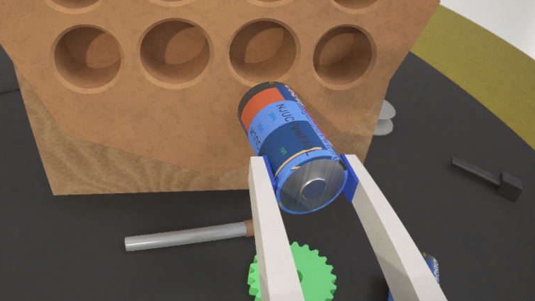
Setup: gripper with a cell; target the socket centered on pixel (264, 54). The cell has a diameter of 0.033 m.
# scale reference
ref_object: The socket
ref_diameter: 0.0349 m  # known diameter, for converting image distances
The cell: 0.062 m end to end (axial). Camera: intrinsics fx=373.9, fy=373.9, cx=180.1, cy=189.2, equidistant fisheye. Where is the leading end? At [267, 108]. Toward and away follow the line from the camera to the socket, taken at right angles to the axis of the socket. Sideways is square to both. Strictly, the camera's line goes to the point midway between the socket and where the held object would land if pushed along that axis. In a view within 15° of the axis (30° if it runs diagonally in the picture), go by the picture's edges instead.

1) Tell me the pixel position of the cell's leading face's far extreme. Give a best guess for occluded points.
[276, 129]
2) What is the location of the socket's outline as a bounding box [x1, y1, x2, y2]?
[229, 22, 297, 84]
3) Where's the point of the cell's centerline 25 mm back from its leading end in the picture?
[283, 135]
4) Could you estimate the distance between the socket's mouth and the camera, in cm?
19.2 cm
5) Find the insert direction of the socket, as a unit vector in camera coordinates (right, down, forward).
[-0.02, -0.69, 0.73]
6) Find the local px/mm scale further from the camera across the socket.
1.8
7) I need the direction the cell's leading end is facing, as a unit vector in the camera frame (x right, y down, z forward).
[-0.14, -0.69, 0.71]
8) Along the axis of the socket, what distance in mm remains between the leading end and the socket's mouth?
5.5 mm
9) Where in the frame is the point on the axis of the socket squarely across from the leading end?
[266, 58]
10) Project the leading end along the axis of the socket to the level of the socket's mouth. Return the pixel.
[265, 103]
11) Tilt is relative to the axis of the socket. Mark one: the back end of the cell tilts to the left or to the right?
right
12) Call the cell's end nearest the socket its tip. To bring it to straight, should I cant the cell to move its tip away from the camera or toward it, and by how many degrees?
Tip away from the camera, 4°
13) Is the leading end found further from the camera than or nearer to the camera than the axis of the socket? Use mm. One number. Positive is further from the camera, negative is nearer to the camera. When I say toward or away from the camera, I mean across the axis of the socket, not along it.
26.9
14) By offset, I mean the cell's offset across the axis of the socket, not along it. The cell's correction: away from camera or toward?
Toward the camera.
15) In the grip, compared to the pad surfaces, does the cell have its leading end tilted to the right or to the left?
Left
